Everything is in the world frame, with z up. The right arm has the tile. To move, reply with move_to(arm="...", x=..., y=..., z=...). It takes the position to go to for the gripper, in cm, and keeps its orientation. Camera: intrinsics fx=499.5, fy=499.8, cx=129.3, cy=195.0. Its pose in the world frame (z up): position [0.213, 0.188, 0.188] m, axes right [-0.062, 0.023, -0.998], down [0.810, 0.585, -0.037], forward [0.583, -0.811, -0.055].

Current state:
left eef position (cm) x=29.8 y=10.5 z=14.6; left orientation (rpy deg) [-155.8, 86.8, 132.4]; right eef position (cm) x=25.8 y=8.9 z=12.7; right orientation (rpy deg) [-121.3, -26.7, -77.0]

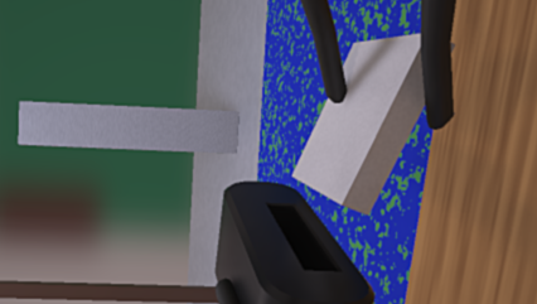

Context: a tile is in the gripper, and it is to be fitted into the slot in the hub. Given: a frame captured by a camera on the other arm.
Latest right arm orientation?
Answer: [-121.3, -26.7, -77.0]

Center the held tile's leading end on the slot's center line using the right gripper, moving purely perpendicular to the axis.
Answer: move_to(arm="right", x=25.6, y=9.8, z=13.5)

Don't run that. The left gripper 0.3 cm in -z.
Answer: move_to(arm="left", x=29.8, y=10.5, z=14.3)
